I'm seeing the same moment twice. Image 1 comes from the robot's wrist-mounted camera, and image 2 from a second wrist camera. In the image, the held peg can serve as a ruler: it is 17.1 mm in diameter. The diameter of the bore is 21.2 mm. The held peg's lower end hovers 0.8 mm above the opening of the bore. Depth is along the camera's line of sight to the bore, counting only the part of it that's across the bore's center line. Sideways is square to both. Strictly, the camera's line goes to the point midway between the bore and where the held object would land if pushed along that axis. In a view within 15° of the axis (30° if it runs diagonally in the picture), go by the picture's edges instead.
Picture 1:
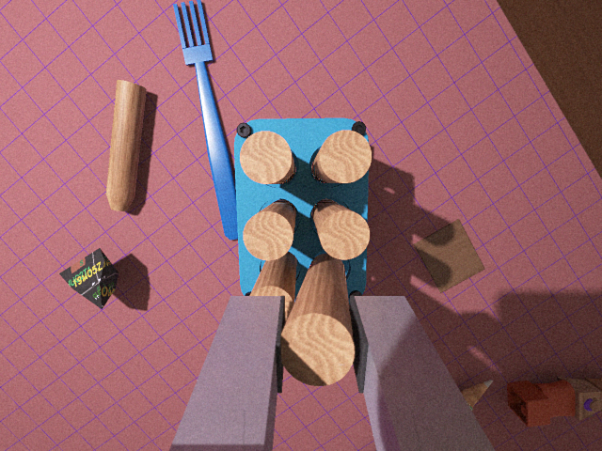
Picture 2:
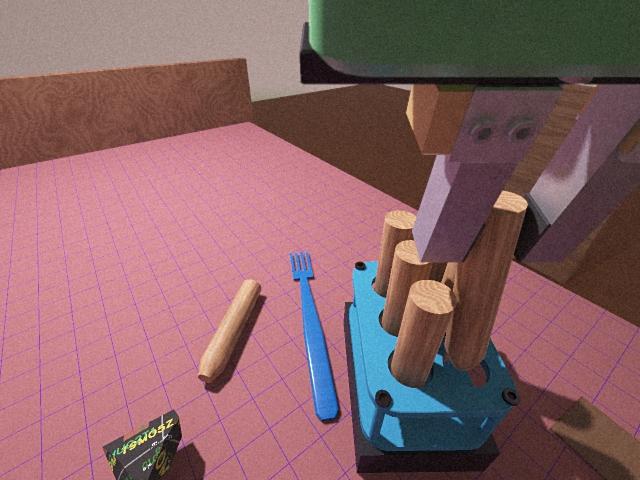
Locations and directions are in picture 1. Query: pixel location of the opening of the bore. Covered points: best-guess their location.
(330, 268)

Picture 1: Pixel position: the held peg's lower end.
(327, 266)

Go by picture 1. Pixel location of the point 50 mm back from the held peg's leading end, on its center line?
(323, 298)

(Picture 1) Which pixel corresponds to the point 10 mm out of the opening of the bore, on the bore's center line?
(332, 274)

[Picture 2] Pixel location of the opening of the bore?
(465, 365)

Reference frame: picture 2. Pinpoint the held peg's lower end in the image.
(461, 361)

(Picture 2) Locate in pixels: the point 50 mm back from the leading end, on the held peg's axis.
(478, 282)

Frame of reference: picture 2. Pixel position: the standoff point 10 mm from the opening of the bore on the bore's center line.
(472, 353)

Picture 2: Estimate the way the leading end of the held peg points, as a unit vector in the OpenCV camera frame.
[0.12, 0.83, 0.55]

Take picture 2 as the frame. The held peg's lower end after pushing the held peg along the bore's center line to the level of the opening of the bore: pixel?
(461, 362)

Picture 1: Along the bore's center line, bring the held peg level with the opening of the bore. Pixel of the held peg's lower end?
(327, 265)

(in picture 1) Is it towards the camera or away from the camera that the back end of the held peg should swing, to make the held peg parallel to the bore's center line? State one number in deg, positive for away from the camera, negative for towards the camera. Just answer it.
+5.5

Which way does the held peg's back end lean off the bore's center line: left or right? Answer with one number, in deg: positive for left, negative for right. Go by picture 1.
+5.6

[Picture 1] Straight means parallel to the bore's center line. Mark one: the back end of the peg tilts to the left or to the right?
left

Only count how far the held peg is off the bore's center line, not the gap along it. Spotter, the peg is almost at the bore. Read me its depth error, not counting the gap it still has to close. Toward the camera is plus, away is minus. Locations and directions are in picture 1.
+2.0 mm

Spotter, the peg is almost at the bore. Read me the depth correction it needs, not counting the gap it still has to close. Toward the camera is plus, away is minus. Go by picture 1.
-2.0 mm
